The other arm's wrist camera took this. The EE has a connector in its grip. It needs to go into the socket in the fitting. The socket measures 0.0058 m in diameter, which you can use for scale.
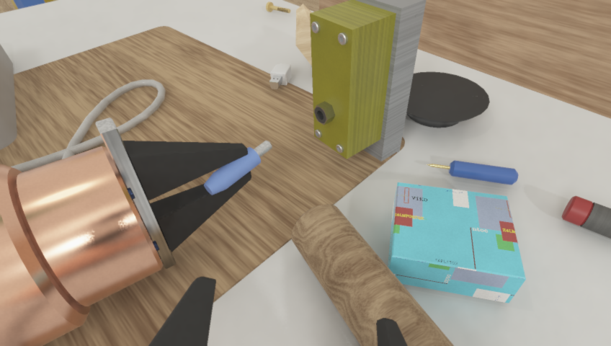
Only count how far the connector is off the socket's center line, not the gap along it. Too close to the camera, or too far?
Too close.

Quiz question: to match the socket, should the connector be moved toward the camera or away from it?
Away from it

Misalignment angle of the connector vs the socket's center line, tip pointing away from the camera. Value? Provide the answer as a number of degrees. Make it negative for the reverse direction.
+2
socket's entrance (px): (320, 115)
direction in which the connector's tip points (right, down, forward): [0.68, -0.59, 0.43]
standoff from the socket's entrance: 38.0 mm
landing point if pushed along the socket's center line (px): (323, 117)
